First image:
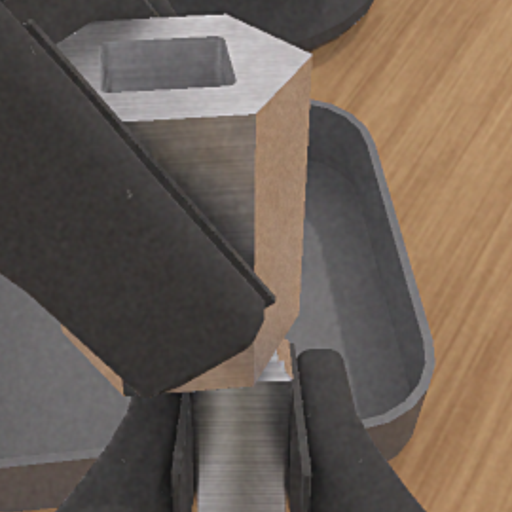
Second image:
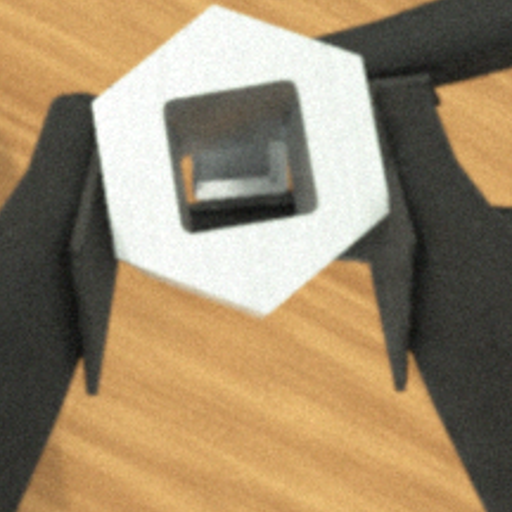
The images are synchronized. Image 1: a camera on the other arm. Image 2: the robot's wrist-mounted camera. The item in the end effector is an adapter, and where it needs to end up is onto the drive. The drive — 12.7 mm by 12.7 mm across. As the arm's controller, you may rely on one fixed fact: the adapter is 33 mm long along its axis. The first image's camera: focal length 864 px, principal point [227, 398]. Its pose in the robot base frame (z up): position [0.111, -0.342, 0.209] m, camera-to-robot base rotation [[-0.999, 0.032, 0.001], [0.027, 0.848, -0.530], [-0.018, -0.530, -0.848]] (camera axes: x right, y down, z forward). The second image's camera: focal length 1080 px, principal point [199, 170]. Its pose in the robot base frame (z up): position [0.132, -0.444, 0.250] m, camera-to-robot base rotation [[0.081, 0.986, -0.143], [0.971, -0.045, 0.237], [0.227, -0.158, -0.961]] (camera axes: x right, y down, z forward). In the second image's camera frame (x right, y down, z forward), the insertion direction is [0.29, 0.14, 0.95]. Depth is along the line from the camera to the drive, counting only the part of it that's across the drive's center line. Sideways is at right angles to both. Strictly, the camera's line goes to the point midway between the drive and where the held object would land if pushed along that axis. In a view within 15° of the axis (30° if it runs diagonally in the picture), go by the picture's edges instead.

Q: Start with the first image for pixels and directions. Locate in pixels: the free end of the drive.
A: [241, 345]

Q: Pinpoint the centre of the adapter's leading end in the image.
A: [181, 325]

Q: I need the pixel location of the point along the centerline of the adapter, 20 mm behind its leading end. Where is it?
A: [172, 180]

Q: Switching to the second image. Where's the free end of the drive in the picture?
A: [233, 145]

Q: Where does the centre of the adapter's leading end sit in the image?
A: [240, 199]

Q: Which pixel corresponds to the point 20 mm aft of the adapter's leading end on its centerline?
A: [240, 176]

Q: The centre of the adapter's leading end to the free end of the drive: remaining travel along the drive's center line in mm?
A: 4 mm

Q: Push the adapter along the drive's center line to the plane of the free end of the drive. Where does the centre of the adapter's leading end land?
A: [247, 202]

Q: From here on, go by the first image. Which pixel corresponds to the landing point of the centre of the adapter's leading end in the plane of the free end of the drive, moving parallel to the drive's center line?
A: [182, 350]

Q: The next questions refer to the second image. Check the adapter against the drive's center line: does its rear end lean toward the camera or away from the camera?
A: Toward

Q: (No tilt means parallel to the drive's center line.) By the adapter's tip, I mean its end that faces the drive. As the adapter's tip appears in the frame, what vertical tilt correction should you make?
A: Tip tilted up

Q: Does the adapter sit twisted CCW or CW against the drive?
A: It sits twisted 7° CCW.

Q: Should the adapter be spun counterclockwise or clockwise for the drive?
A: Clockwise

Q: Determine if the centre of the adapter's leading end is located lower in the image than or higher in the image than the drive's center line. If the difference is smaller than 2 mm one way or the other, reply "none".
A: Lower

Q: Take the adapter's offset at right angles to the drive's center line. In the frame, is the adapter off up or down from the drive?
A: down

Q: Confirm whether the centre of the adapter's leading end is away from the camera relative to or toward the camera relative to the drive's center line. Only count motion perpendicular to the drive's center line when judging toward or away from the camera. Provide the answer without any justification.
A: Toward

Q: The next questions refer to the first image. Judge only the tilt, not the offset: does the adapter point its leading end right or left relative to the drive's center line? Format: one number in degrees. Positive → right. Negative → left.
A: 1
